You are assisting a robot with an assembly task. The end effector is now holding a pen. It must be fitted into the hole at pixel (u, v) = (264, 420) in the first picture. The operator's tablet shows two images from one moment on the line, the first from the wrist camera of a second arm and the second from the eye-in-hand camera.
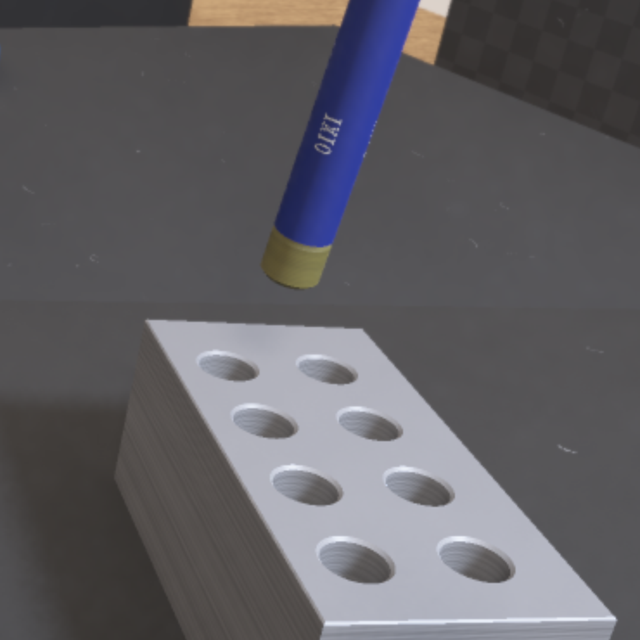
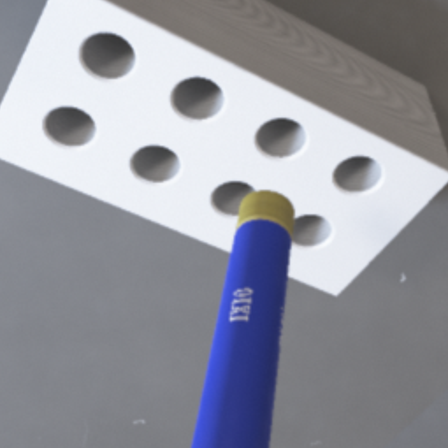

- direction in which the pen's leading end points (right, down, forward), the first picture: [-0.23, 0.85, 0.47]
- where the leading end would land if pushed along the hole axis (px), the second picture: (266, 108)
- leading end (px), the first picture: (287, 276)
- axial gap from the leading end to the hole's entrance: 32 mm
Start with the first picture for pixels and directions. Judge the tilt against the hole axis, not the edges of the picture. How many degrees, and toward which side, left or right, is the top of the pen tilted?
5 degrees, right
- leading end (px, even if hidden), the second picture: (267, 207)
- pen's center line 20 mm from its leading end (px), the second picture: (255, 289)
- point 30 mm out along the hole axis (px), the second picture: (285, 234)
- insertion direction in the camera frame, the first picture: [-0.16, 0.90, 0.40]
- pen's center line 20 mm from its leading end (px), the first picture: (325, 170)
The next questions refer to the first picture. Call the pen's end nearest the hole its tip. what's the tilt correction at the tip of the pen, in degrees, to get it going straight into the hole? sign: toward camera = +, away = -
+4°
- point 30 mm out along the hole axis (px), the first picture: (300, 270)
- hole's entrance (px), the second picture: (281, 139)
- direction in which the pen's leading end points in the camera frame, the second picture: [0.12, -0.59, 0.80]
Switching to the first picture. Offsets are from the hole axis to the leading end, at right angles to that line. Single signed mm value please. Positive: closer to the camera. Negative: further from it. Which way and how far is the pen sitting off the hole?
9
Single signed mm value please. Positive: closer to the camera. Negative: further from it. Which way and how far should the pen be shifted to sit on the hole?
-9
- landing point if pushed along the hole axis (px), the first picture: (248, 441)
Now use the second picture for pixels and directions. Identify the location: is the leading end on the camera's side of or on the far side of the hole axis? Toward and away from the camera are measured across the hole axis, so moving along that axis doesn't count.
camera's side
